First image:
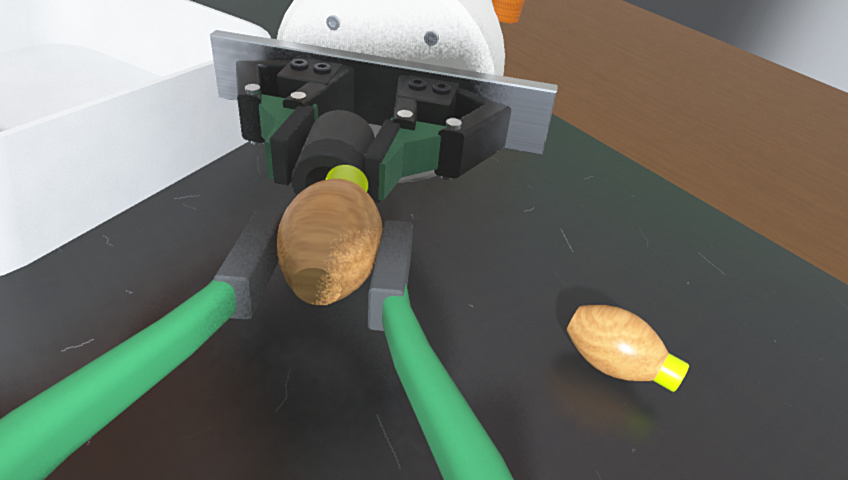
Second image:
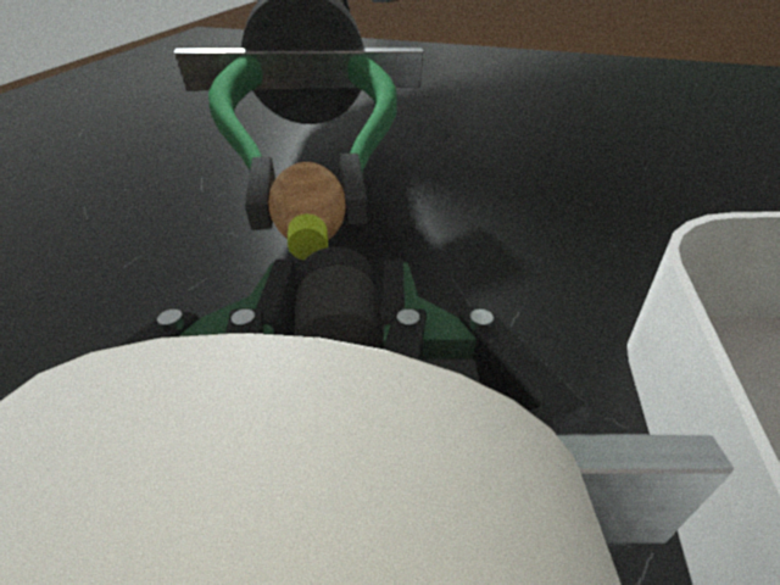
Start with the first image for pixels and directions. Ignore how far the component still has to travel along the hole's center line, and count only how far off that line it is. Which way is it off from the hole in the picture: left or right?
Right

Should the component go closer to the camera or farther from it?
Farther

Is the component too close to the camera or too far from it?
Too close
